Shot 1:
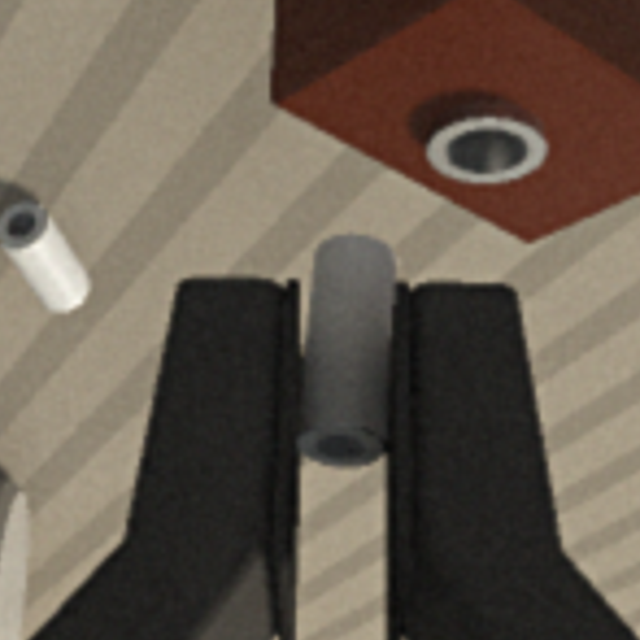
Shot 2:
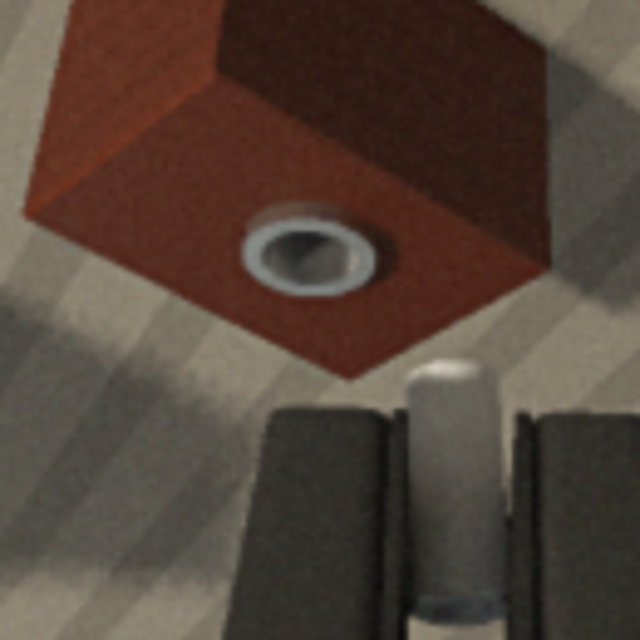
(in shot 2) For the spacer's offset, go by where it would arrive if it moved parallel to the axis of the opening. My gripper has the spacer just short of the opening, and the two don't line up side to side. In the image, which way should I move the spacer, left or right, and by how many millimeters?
Left, 11.6 mm

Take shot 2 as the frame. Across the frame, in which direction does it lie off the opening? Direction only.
right

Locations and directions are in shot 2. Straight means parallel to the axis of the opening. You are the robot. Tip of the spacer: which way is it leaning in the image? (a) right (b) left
b

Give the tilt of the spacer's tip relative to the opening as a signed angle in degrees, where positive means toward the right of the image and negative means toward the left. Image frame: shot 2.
-3.5°

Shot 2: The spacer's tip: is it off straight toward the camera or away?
Toward, by 4.8°.

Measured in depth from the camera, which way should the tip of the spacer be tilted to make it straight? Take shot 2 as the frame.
Away from the camera

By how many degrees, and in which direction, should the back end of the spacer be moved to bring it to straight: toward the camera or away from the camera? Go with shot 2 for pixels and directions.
4.8°, toward the camera
